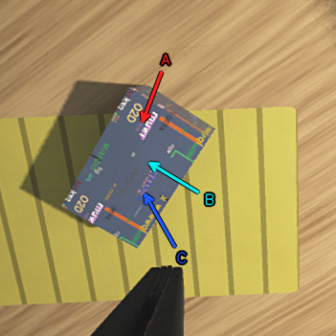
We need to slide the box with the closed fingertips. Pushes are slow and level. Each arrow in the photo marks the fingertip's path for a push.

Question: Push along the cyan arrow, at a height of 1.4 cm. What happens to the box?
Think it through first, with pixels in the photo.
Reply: The push goes from [197, 192] to [150, 163].
In the photo, it goes mostly left.
The center of mass is at [143, 165]. Projected to the push's height, it's at [146, 162].
The push's line passes through the center of mass.
Pushing left, through the center of mass, slides it with almost no turn.
Answer: It slides along with almost no turn.
